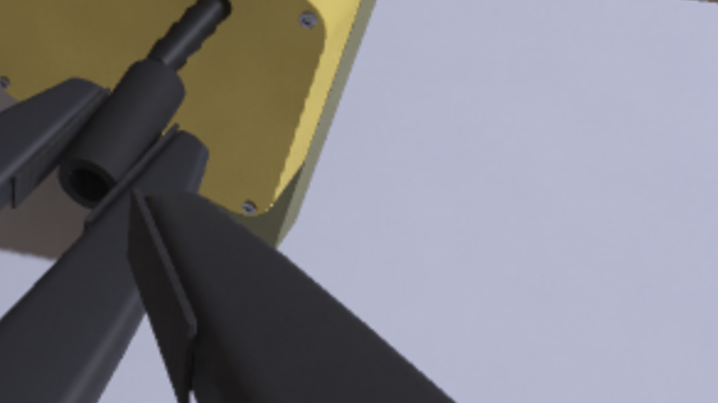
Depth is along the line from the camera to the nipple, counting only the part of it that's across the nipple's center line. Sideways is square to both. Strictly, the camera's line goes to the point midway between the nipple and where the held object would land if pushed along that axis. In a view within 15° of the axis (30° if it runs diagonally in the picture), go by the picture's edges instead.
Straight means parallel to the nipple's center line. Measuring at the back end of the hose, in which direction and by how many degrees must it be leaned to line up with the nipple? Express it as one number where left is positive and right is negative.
+6°

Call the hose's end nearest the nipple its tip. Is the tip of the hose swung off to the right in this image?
No.

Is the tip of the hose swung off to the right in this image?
No.

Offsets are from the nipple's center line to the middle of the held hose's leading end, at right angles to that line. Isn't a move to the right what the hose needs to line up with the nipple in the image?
No

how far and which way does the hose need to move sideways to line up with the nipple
2.3 mm left

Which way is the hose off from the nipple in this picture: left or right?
right

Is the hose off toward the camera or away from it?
toward

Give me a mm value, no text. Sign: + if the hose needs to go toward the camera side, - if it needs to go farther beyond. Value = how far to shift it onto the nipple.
-2.2

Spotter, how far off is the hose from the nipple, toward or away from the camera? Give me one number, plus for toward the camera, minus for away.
+2.2 mm
